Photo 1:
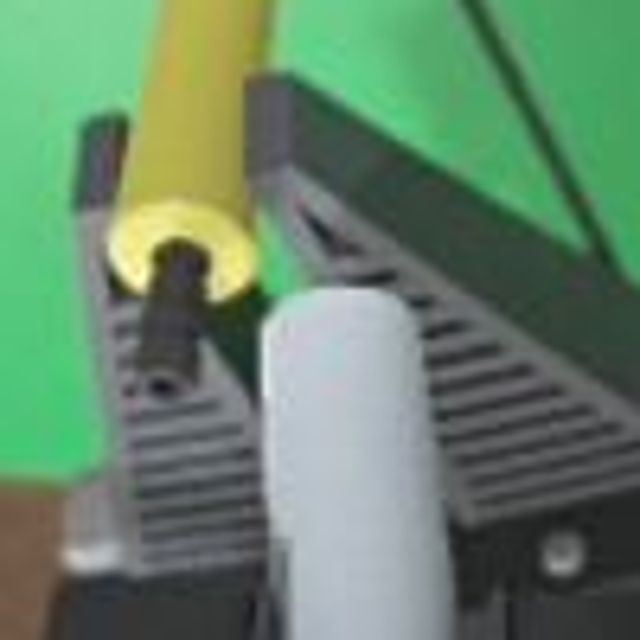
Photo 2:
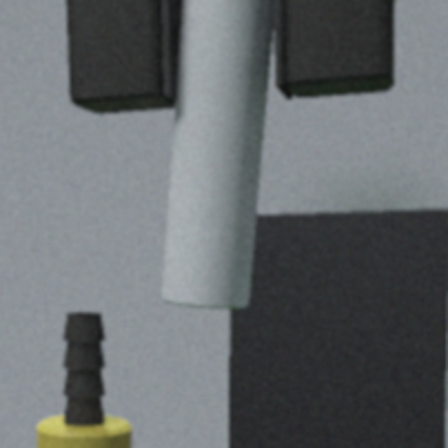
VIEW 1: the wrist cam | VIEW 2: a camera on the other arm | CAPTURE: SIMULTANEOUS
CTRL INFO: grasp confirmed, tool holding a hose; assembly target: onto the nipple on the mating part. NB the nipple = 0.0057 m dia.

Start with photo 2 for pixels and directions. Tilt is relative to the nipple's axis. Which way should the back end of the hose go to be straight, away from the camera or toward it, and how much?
Away from the camera, 2.3 degrees.
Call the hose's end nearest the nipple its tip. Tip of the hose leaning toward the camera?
No
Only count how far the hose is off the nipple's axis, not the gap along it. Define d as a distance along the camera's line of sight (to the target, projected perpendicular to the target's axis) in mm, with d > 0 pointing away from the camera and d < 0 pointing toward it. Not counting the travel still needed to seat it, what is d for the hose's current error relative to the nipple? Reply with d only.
5
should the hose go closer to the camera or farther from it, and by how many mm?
closer to the camera, 5 mm
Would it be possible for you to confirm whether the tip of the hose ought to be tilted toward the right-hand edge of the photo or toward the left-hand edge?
It ought to be tilted toward the right-hand edge.
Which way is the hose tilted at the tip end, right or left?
Left
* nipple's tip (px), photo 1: [164, 388]
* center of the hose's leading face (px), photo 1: [340, 333]
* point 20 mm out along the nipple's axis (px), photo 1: [139, 598]
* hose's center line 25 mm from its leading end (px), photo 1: [364, 621]
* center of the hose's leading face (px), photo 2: [204, 302]
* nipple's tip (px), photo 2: [84, 313]
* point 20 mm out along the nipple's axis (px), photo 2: [84, 156]
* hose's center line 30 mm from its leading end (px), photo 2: [223, 69]
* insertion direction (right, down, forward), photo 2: [0.00, 0.98, 0.17]
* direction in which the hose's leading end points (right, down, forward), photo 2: [-0.06, 0.97, 0.22]
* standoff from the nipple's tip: 1 mm
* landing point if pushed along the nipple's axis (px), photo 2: [204, 310]
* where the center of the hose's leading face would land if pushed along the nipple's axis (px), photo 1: [340, 323]
